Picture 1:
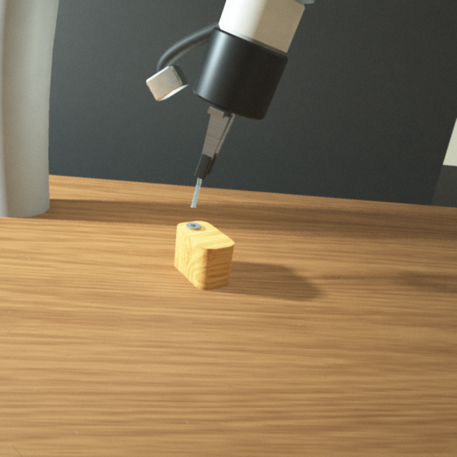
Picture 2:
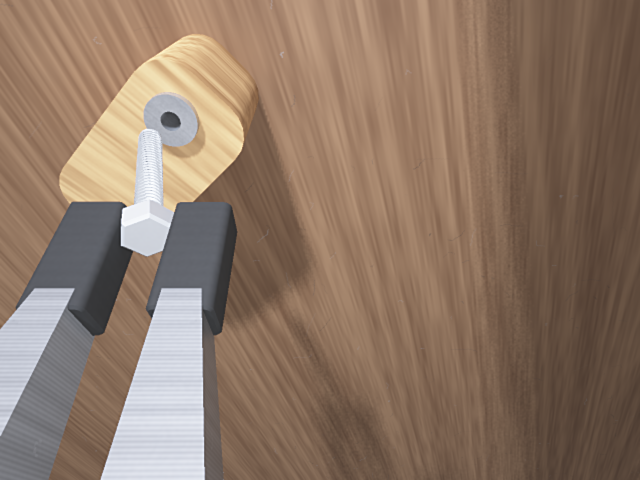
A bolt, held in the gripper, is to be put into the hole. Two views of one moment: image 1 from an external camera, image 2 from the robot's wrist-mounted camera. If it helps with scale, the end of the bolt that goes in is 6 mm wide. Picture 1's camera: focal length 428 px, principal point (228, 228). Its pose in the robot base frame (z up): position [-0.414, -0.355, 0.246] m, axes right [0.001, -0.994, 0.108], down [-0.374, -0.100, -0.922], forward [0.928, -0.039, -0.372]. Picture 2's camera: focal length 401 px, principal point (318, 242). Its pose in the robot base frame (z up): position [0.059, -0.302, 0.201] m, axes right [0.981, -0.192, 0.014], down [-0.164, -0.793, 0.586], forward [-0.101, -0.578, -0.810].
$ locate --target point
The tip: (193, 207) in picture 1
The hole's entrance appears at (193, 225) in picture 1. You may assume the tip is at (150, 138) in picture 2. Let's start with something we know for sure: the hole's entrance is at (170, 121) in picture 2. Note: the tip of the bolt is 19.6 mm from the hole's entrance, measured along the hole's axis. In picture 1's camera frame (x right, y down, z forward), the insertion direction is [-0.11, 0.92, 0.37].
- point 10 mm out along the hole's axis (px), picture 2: (160, 133)

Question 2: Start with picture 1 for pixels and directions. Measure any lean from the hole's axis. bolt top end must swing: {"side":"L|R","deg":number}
{"side":"L","deg":8}

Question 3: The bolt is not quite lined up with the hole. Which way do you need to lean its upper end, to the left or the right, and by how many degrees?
To the left, 8°

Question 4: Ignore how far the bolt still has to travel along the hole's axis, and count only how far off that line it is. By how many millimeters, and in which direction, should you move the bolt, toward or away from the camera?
1.1 mm toward the camera

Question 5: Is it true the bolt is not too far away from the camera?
No
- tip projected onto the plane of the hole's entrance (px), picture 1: (191, 224)
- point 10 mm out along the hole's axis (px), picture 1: (194, 216)
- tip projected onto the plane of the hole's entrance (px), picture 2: (171, 114)

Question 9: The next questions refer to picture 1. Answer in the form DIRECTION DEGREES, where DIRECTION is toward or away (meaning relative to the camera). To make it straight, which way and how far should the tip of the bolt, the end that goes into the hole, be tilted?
away 15

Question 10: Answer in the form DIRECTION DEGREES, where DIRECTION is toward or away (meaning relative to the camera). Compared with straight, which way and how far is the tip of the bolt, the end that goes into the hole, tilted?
toward 15
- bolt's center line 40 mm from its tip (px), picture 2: (148, 226)

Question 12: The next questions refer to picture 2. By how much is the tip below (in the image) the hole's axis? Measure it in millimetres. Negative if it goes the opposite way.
-2.1
